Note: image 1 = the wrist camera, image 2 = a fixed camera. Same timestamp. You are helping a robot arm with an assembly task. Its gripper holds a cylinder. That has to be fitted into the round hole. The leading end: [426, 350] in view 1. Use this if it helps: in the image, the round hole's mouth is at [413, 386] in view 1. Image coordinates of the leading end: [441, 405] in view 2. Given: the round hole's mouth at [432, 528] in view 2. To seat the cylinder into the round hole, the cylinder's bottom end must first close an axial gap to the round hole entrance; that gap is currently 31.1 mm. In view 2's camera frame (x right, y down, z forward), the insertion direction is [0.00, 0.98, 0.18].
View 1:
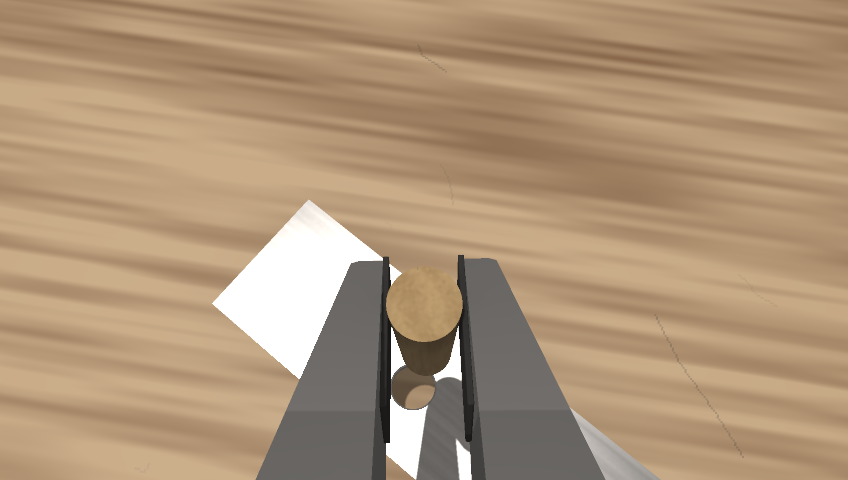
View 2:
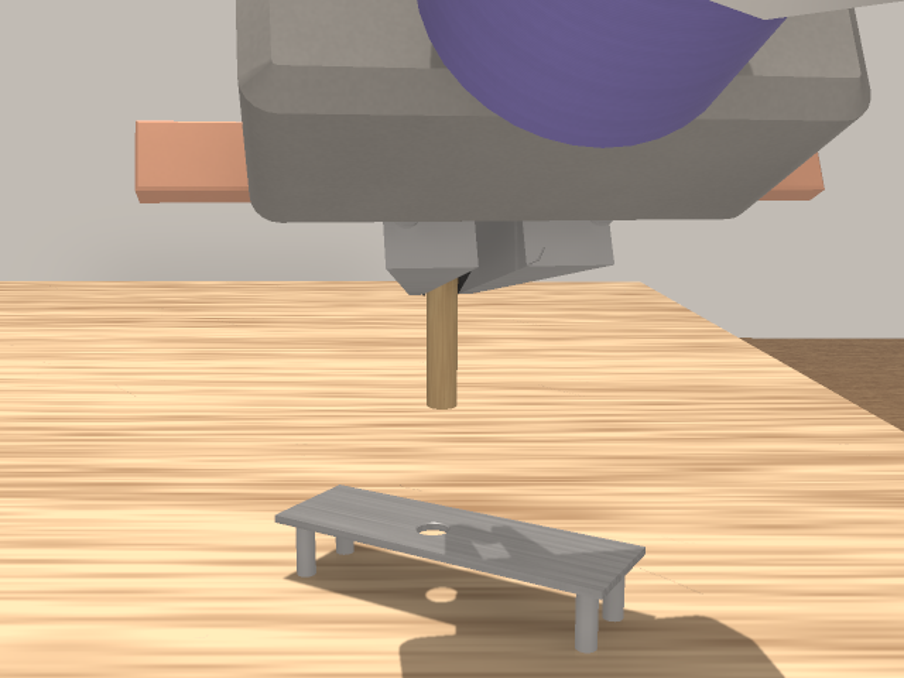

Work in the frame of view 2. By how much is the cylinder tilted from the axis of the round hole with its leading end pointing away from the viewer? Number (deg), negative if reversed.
3

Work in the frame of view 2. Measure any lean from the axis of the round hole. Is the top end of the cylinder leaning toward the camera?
Yes

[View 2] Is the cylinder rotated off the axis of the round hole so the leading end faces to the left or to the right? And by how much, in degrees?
0°

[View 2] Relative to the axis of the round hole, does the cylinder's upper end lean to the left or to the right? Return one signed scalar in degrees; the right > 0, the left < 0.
0

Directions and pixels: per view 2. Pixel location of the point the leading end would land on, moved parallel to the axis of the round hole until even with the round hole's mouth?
[442, 525]

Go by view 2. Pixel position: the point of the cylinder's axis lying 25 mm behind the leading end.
[442, 304]

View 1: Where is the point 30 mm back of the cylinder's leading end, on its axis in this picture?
[424, 318]

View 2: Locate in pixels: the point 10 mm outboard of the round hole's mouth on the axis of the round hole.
[432, 490]

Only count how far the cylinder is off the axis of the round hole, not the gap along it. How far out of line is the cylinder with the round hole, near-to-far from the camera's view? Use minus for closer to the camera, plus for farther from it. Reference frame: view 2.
+2 mm

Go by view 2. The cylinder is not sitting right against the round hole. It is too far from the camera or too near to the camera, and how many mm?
Too far from the camera, by 2 mm.

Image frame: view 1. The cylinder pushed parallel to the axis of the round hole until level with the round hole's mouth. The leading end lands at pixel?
[426, 378]

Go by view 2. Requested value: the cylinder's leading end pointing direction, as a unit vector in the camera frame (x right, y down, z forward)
[-0.01, 0.97, 0.23]

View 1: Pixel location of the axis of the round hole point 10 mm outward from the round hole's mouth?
[412, 379]

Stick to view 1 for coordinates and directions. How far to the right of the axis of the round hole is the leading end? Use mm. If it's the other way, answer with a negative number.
3
